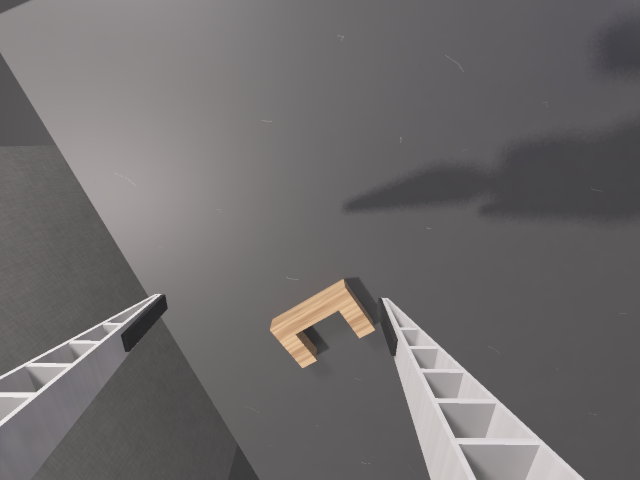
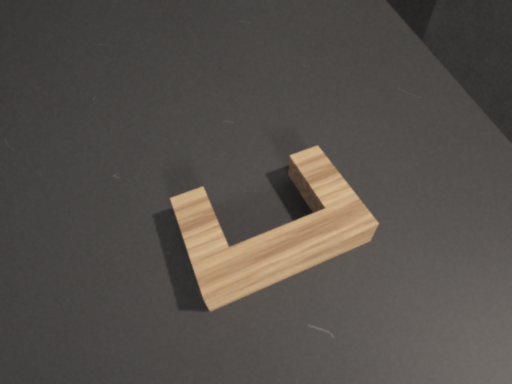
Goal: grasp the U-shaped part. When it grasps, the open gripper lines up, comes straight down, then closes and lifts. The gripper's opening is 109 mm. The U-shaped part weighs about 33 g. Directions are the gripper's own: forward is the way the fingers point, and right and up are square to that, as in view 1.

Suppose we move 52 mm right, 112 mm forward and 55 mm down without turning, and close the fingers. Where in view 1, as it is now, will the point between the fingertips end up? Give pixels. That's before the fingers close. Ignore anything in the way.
(346, 289)

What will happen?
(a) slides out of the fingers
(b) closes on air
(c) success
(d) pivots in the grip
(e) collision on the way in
a

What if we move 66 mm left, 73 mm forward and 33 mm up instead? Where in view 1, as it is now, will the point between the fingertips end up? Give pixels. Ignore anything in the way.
(194, 205)

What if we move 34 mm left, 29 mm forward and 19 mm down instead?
(226, 302)
